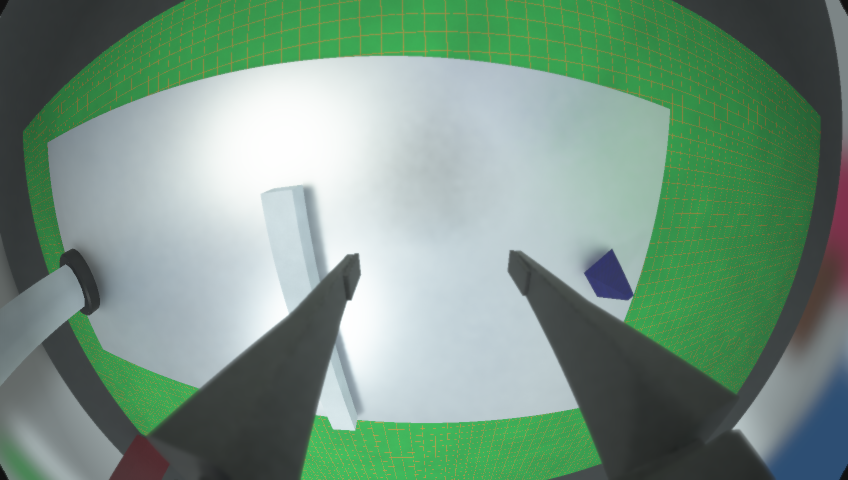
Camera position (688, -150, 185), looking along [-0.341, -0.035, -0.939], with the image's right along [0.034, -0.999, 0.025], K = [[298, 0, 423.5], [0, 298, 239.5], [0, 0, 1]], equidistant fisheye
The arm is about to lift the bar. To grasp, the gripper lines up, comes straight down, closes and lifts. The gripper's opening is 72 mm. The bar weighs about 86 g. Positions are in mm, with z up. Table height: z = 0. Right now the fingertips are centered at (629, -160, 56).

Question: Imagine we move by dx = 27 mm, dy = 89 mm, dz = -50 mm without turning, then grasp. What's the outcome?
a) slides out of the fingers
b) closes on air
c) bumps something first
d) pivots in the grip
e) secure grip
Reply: e

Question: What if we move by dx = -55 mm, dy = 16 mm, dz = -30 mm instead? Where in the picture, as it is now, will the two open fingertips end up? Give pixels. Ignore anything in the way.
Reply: (349, 319) and (459, 318)

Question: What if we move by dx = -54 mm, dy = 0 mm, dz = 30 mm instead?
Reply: (359, 387) and (505, 382)

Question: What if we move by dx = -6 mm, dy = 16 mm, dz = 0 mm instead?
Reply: (330, 274) and (475, 271)

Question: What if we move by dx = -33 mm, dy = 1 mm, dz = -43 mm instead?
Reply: (372, 282) and (481, 279)
